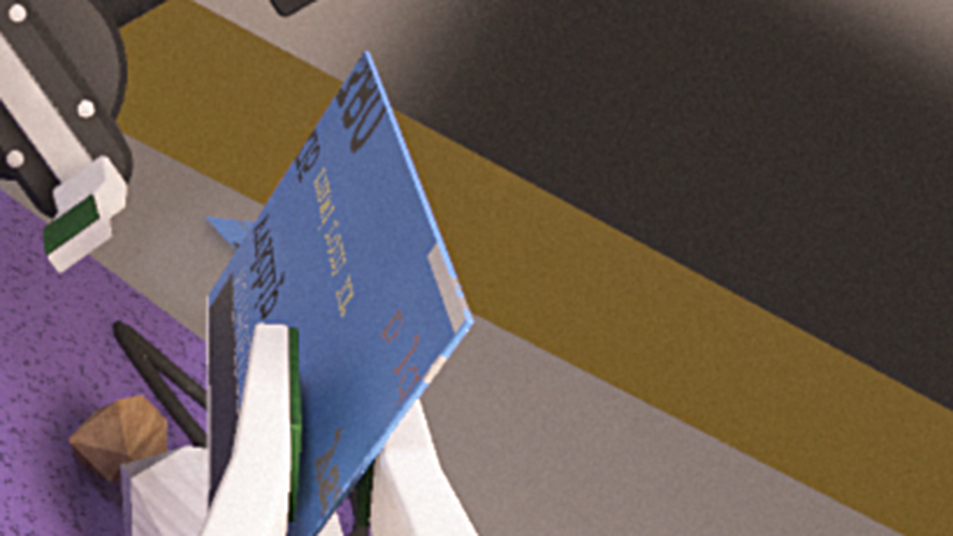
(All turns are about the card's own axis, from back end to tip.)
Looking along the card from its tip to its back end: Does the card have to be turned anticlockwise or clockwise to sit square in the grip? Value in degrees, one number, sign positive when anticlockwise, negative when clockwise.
-28
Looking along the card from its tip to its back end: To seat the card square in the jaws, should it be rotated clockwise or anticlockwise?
clockwise
